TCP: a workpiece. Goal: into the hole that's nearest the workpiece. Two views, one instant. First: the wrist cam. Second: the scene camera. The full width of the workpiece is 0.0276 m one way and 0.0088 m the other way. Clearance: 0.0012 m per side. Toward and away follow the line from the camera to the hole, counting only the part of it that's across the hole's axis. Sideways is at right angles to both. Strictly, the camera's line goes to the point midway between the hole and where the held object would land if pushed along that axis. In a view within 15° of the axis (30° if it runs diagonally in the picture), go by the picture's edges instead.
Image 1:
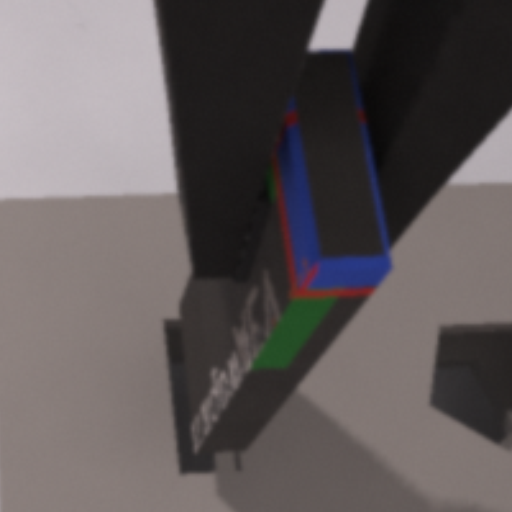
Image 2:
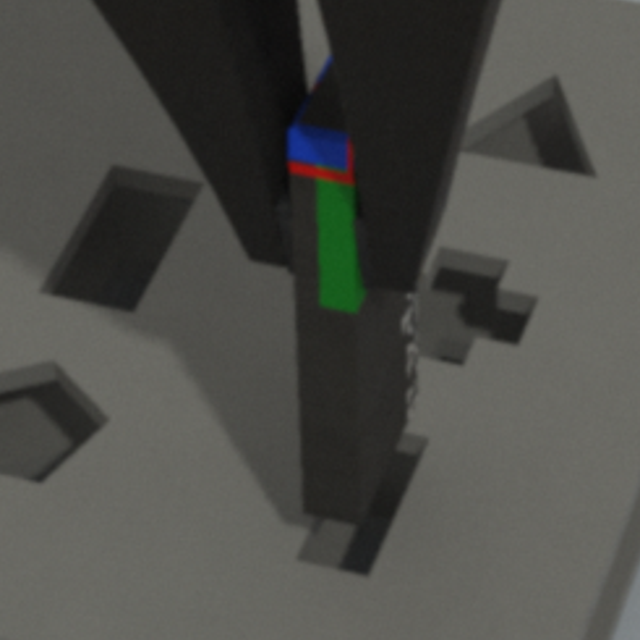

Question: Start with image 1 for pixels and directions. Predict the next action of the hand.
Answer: It's lined up and straight, so slide it straight in.
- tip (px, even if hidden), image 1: (210, 378)
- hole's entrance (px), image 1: (201, 393)
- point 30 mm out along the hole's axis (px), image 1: (235, 330)
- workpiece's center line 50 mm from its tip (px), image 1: (281, 247)
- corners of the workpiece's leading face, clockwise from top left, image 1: (183, 312), (221, 310), (238, 447), (199, 449)
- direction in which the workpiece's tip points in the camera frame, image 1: [-0.05, 0.33, 0.94]
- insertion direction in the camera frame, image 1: [-0.05, 0.34, 0.94]
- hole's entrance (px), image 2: (363, 497)
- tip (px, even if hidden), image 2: (361, 460)
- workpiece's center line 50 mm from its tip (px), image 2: (356, 201)
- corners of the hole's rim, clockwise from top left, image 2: (359, 422), (429, 437), (368, 576), (295, 560)
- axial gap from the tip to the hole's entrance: 8 mm
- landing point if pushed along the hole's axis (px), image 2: (362, 497)
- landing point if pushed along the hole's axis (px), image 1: (202, 393)
